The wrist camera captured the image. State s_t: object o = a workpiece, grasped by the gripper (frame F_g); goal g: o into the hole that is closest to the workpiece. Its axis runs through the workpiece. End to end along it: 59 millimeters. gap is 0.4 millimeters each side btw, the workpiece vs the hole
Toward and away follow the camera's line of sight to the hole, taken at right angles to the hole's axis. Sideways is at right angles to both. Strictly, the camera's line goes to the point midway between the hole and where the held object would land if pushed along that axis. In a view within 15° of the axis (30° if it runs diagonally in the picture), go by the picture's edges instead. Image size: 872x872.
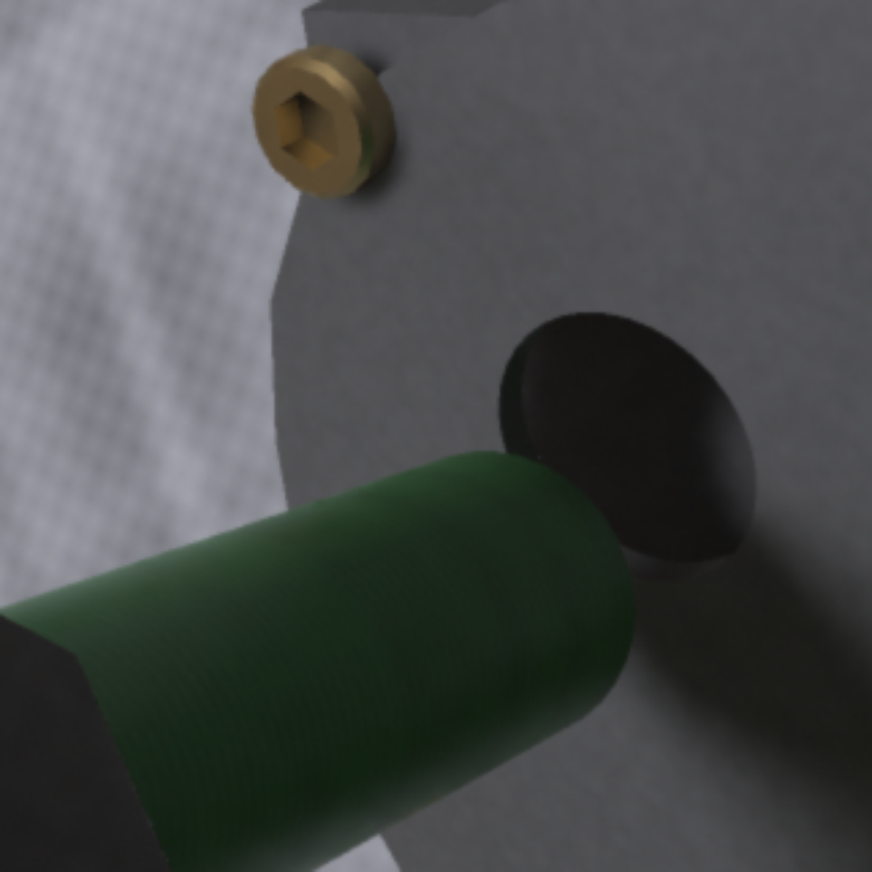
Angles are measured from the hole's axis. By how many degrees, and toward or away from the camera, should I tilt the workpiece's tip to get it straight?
19 degrees, toward the camera.
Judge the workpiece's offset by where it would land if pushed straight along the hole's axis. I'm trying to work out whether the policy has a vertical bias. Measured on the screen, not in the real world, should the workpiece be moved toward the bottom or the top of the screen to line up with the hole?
Top
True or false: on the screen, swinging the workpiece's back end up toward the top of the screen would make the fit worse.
True
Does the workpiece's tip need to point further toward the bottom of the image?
No
